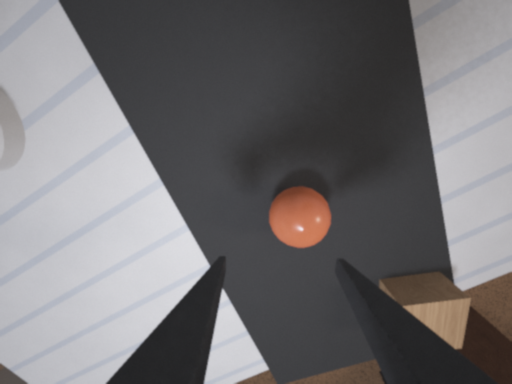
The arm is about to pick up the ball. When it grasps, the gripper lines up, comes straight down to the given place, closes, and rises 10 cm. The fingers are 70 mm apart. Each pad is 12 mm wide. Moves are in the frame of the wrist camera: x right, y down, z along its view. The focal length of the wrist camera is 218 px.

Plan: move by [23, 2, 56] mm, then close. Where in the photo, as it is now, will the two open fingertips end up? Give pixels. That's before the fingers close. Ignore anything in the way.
[260, 244] and [339, 245]

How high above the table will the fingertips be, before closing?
32 mm

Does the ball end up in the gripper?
No

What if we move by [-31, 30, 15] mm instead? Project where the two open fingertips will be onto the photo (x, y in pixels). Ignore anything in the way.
[184, 298] and [283, 300]

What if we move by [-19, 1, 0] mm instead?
[196, 263] and [305, 265]
